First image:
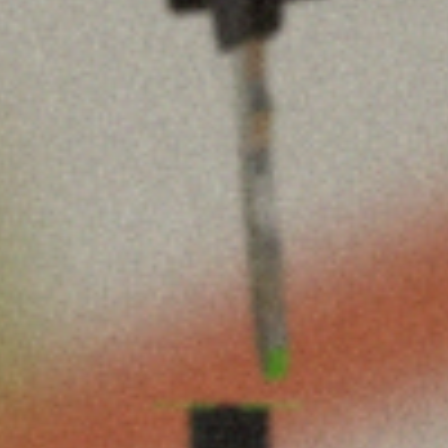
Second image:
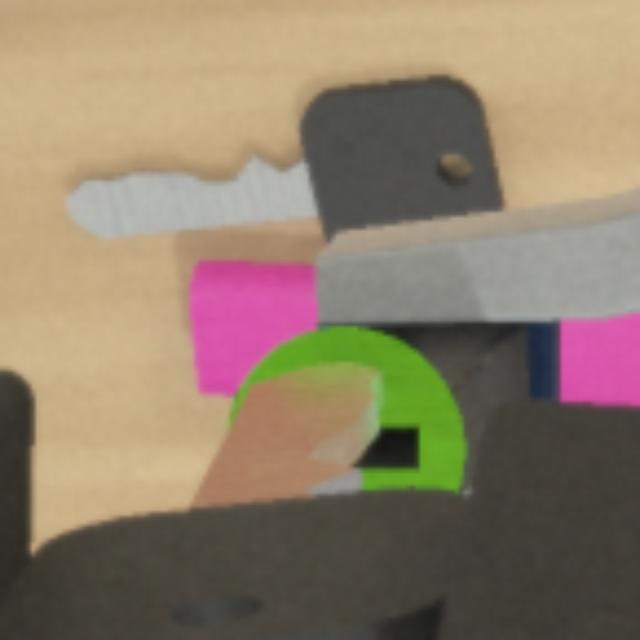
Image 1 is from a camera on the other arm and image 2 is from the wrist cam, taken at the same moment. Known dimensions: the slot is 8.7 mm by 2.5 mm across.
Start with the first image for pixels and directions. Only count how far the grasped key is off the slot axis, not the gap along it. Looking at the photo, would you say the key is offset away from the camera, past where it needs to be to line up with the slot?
Yes
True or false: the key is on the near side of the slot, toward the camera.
False
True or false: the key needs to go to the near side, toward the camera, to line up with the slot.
True
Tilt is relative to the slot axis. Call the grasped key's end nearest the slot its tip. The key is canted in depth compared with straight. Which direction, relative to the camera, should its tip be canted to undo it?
Toward the camera
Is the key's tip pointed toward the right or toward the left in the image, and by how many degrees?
Toward the right, 6°
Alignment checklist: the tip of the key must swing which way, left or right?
left
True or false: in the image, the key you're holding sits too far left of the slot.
False
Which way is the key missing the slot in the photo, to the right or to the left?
It's missing it to the right.
